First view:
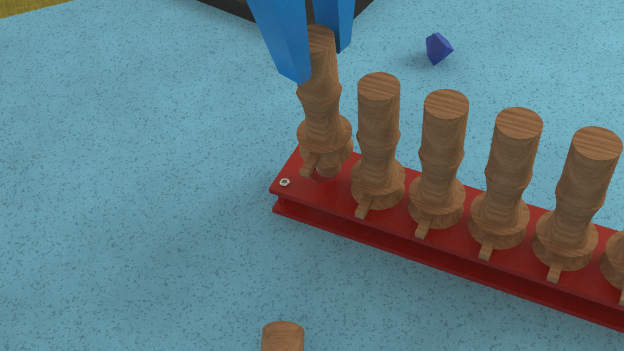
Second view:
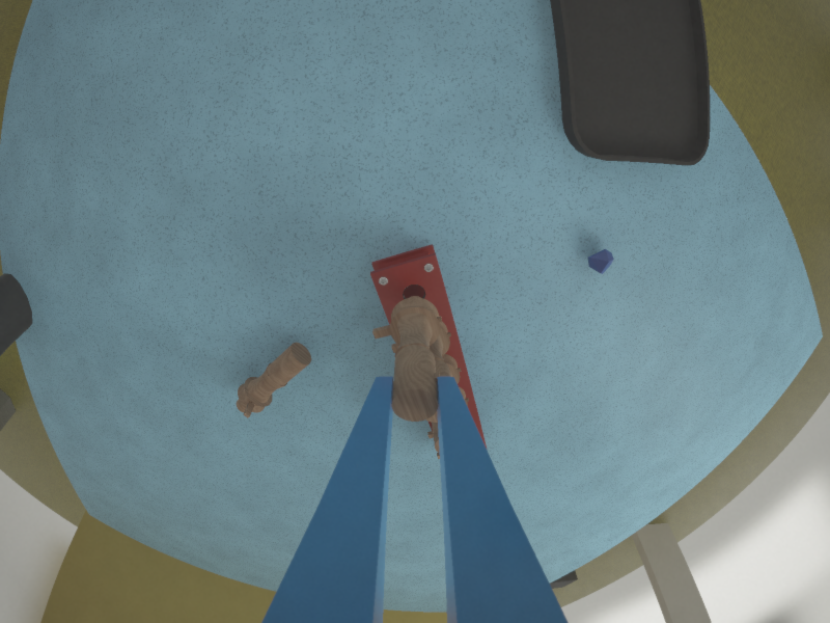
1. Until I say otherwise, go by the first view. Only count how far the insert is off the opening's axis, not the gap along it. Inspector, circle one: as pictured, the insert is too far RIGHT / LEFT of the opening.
Right

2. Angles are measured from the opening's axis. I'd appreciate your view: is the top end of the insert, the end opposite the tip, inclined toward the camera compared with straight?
Yes

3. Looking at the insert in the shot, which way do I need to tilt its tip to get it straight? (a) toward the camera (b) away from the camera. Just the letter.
a

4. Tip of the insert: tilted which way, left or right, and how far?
2° to the right

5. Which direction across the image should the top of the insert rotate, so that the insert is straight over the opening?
Right

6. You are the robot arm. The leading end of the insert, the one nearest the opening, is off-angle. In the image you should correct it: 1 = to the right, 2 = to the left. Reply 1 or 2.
2

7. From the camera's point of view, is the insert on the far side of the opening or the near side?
The near side

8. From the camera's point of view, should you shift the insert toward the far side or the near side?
The far side

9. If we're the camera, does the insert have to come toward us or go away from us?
away from us
